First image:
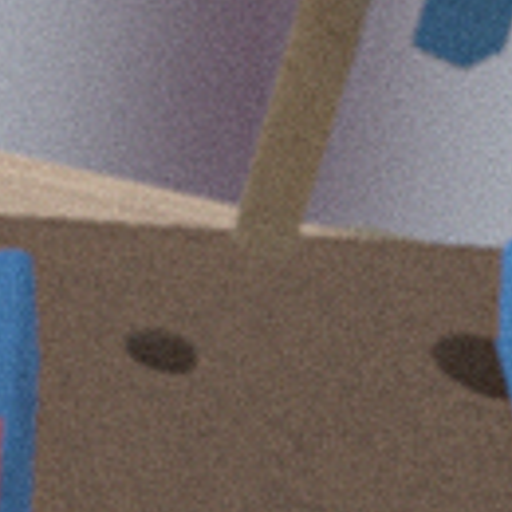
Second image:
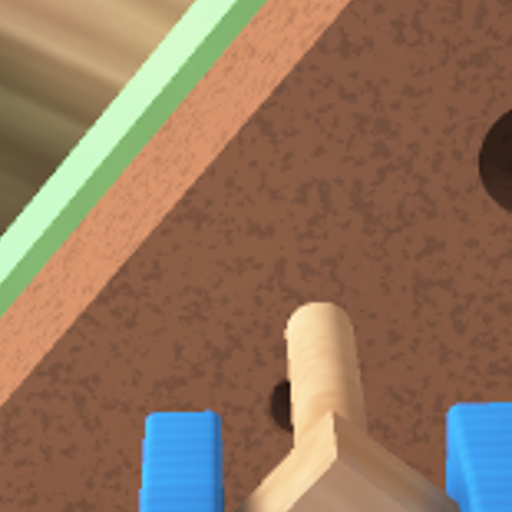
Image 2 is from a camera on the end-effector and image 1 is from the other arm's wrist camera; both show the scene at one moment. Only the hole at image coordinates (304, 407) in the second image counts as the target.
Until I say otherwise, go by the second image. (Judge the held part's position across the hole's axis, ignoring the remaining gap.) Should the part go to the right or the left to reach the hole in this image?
The left
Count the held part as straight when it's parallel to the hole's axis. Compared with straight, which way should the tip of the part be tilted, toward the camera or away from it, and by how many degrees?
Toward the camera, 3°
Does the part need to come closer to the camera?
No.
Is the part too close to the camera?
Yes.
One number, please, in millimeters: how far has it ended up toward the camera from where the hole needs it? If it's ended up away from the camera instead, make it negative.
+12.6 mm
